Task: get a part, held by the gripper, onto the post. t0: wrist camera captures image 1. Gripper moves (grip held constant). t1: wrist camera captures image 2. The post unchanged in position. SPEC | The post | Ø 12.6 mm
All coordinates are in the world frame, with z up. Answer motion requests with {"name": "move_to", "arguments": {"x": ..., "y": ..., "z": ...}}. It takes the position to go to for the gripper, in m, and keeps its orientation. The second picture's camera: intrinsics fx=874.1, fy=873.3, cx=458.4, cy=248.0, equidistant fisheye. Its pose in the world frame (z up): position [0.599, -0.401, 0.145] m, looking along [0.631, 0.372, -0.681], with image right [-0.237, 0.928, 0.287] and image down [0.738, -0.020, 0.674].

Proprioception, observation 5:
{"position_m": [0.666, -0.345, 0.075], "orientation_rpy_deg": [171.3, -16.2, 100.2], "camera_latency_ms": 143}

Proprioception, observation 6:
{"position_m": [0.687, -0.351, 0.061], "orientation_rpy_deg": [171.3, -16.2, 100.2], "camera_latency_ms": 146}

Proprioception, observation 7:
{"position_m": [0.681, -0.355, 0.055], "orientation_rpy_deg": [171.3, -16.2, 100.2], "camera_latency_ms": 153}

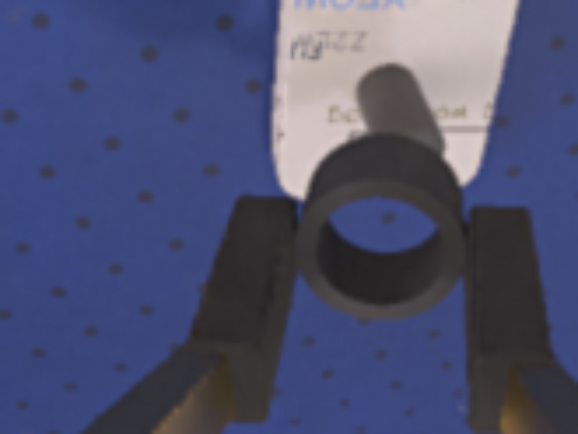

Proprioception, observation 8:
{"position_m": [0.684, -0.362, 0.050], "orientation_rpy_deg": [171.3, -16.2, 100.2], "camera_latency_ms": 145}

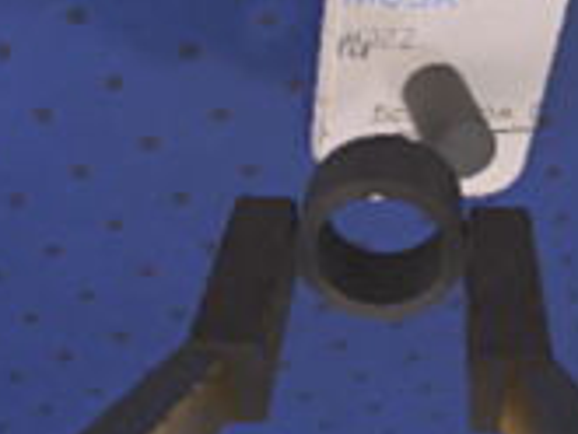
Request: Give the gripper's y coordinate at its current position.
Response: -0.362 m

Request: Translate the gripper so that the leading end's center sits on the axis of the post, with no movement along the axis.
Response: {"name": "move_to", "arguments": {"x": 0.681, "y": -0.346, "z": 0.050}}

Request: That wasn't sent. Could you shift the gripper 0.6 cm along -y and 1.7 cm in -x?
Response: {"name": "move_to", "arguments": {"x": 0.667, "y": -0.368, "z": 0.050}}

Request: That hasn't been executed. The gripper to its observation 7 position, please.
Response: {"name": "move_to", "arguments": {"x": 0.681, "y": -0.355, "z": 0.055}}
